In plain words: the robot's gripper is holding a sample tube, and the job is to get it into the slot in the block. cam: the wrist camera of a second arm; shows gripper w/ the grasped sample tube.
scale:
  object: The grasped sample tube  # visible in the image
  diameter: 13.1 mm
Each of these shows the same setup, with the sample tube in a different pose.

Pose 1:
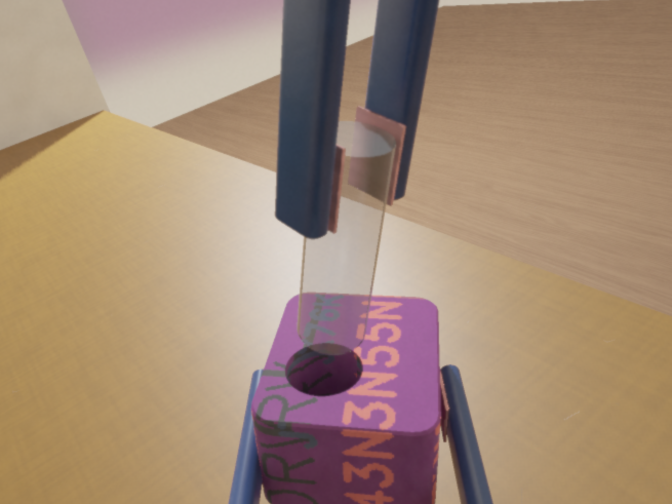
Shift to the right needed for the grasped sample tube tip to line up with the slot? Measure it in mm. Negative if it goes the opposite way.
-1.8

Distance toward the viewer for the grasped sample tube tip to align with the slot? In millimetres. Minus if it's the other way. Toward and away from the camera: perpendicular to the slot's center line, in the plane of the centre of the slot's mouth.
-1.8

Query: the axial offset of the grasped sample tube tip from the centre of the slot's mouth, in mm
10.3 mm

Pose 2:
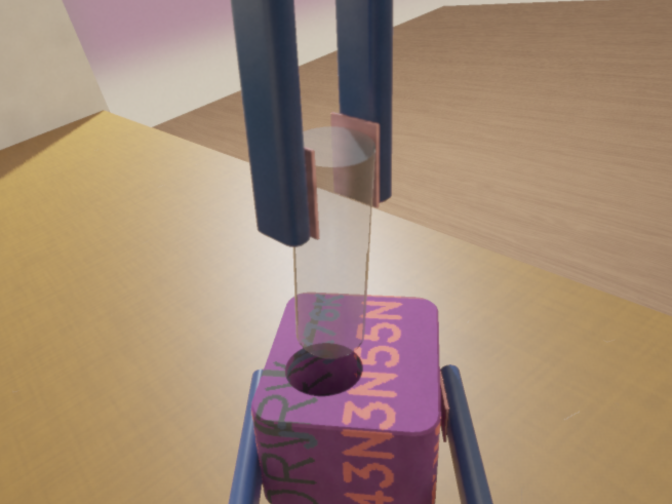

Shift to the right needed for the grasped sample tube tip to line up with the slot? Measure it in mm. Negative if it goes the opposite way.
-1.7

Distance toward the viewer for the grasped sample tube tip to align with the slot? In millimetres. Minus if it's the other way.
-2.0

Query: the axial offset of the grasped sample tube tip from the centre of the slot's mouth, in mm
9.8 mm

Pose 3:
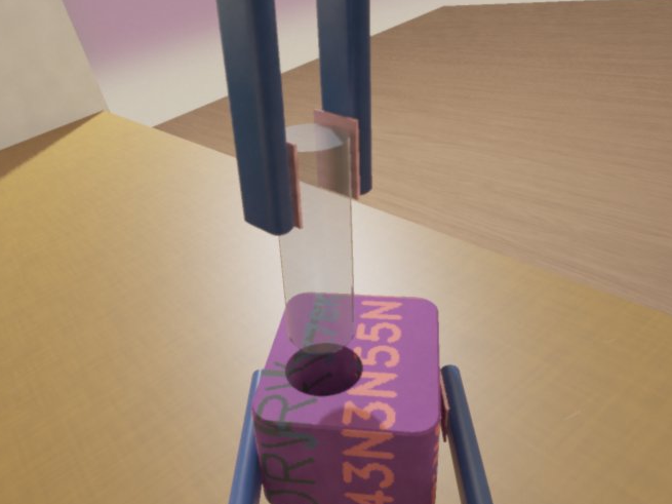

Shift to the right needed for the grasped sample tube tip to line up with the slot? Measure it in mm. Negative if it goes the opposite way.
0.0

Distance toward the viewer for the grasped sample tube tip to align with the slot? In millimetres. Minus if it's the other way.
0.0

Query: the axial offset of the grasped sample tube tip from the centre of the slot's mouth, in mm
8.6 mm

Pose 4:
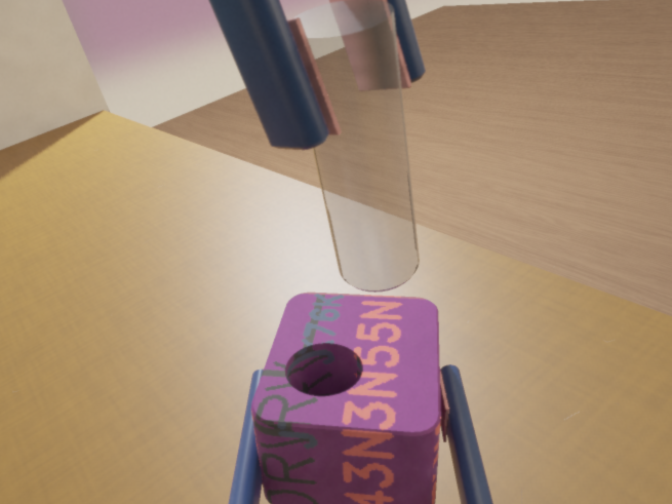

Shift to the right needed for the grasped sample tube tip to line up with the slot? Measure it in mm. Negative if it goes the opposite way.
-10.6

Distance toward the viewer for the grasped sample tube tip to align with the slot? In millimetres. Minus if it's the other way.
-10.1

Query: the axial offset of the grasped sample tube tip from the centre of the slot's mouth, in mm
30.1 mm

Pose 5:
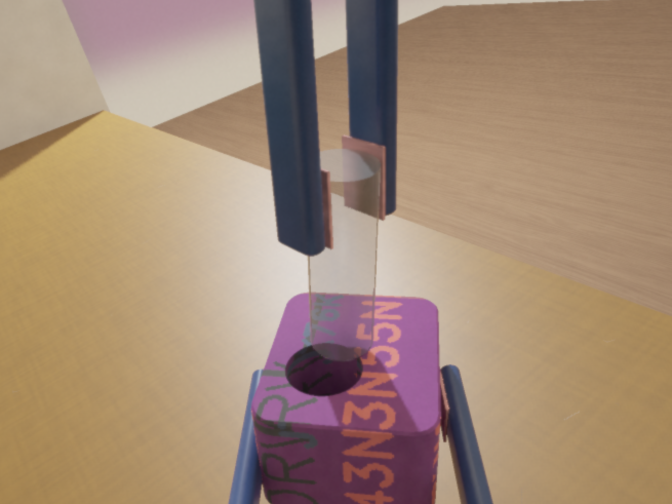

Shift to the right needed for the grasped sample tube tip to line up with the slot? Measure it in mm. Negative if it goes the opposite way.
-4.0

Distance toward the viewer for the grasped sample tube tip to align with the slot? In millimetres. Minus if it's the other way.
5.3

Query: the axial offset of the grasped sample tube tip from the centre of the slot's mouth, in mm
2.3 mm

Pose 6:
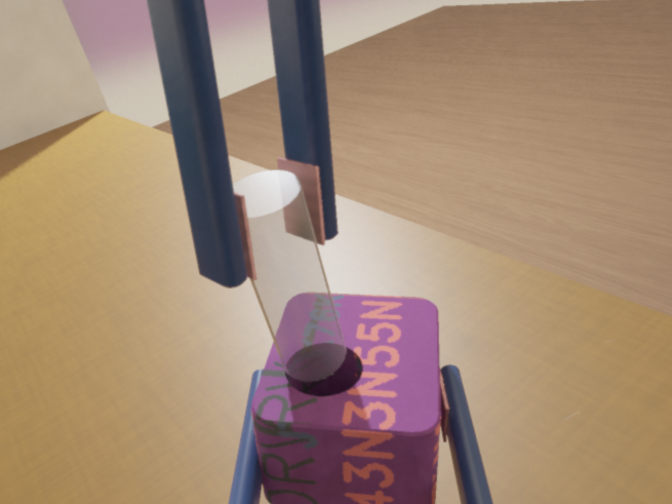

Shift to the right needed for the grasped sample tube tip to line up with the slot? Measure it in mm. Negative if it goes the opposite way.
1.7

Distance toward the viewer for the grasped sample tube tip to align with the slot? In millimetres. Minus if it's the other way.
0.7

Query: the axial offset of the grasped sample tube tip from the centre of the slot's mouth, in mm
2.3 mm
